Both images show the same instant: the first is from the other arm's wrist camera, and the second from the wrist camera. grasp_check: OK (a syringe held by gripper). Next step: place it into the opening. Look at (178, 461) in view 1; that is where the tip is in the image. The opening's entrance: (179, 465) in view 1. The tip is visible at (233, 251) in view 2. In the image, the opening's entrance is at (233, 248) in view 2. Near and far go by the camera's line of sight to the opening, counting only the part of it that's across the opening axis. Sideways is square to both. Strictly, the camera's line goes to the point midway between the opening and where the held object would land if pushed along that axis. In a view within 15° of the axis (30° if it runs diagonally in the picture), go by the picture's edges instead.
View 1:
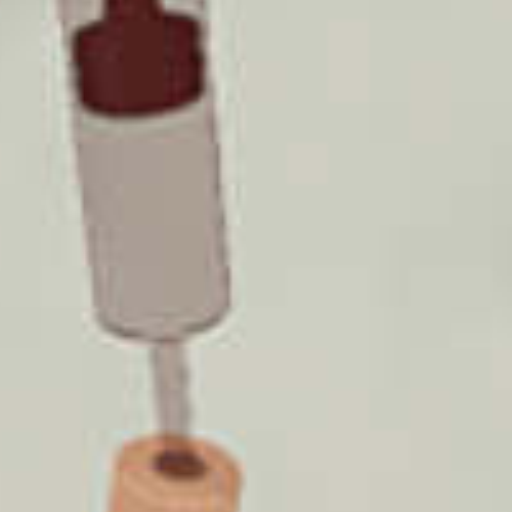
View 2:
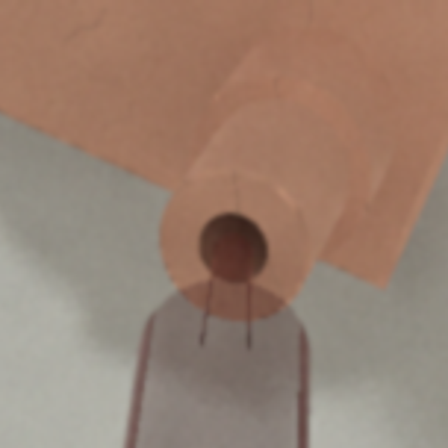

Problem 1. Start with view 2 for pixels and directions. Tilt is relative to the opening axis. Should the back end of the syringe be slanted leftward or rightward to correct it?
It should be slanted leftward.
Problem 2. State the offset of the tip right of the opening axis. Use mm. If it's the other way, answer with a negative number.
0.1
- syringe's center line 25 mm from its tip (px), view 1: (157, 252)
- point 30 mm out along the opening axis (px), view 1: (221, 212)
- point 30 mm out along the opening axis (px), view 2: (132, 413)
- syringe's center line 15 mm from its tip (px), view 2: (225, 337)
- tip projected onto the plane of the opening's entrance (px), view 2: (234, 248)
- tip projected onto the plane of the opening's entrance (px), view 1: (178, 465)
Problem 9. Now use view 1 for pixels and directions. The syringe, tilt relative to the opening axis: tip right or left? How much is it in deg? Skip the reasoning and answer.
right, 13 degrees
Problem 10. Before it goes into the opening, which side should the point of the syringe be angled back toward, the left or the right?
It should be angled back toward the left.
